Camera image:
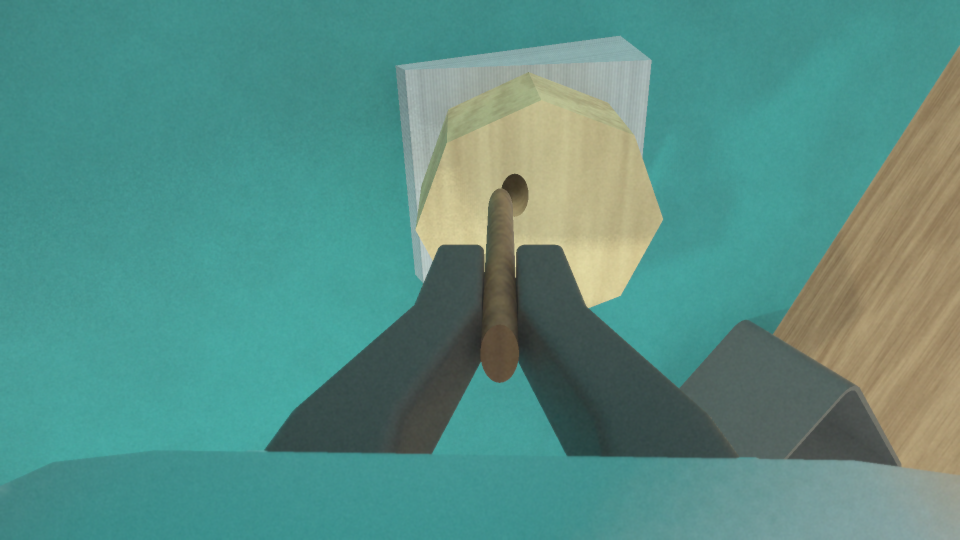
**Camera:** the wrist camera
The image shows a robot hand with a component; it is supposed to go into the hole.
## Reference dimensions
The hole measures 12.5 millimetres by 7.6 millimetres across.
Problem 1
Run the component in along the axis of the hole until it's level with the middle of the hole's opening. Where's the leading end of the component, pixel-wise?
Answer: [496, 185]

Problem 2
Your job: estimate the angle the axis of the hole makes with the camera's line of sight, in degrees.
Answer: 23°

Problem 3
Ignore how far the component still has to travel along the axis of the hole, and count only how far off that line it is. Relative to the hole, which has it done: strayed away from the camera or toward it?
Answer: toward

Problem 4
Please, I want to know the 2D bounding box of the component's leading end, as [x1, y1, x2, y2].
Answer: [488, 188, 512, 229]

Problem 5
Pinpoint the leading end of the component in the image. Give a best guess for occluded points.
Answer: [500, 209]

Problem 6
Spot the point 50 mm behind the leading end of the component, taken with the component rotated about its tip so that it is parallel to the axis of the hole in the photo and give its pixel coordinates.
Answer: [517, 323]

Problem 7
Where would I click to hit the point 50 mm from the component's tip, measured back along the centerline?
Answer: [499, 312]

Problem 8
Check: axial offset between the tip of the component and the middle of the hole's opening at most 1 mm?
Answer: no

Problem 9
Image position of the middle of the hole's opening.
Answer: [514, 195]

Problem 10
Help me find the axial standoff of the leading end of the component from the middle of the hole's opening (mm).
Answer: 15.9 mm

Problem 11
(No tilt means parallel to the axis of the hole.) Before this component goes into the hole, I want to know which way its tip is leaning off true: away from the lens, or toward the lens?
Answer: Away from the lens

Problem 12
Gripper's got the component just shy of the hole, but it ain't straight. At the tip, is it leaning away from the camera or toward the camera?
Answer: Away
